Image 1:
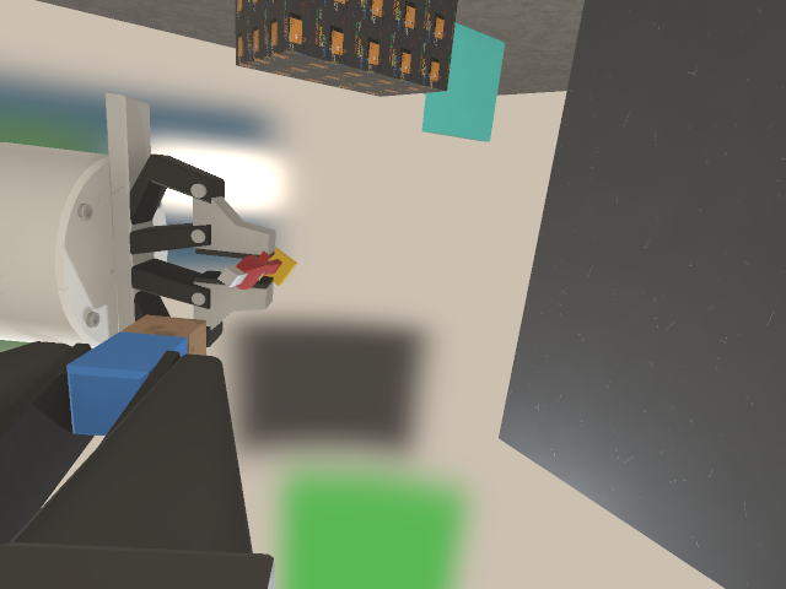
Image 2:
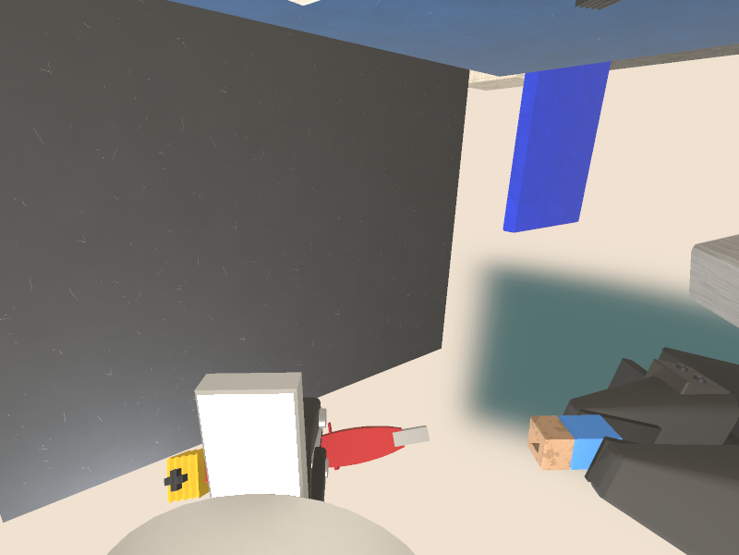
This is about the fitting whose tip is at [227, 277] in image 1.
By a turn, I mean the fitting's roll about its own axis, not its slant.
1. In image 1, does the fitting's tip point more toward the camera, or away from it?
Toward

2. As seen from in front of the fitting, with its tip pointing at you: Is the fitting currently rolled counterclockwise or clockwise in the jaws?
Clockwise
